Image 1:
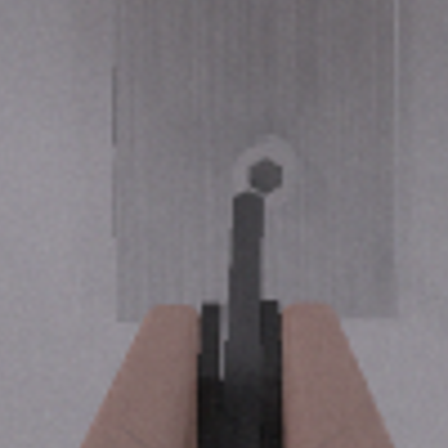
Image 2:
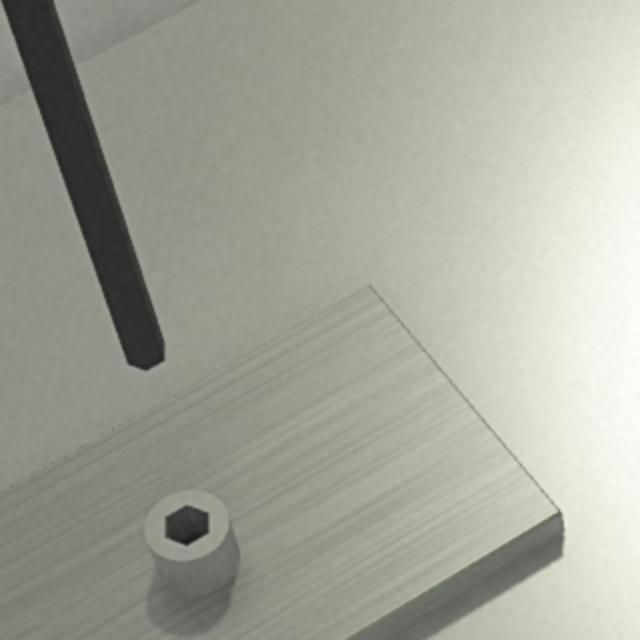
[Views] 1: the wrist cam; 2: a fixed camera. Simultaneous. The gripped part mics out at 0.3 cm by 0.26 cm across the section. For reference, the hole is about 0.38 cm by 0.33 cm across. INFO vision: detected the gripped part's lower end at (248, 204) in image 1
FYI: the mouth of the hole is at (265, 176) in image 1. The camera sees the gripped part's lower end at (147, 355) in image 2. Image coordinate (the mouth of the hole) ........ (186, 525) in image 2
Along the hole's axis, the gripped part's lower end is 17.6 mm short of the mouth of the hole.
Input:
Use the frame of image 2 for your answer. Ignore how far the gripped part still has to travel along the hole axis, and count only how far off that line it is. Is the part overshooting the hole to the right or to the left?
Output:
right
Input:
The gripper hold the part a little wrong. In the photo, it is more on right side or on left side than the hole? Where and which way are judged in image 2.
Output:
Right side
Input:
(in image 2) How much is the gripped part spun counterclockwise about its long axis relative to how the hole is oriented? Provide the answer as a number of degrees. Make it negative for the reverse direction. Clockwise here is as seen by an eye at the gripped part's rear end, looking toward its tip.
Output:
0.0
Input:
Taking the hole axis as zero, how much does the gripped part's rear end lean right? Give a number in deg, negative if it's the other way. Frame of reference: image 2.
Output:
-0.1
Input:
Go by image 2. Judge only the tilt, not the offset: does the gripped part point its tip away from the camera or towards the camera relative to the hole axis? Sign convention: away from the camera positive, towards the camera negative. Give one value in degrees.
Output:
-0.5
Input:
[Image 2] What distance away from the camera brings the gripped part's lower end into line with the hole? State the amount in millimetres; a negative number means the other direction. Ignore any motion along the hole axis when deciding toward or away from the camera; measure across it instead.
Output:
-2.0
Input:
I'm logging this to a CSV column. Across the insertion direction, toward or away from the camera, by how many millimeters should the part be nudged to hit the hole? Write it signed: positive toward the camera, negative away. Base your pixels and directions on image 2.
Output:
2.0
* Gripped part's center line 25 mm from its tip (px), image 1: (245, 282)
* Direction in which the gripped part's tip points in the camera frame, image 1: [0.00, -0.17, 0.99]
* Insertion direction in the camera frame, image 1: [-0.01, -0.17, 0.99]
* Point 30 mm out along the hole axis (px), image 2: (98, 267)
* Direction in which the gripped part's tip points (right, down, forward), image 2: [0.05, 0.51, 0.86]
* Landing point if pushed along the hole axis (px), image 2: (195, 500)
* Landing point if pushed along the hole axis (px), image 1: (248, 159)
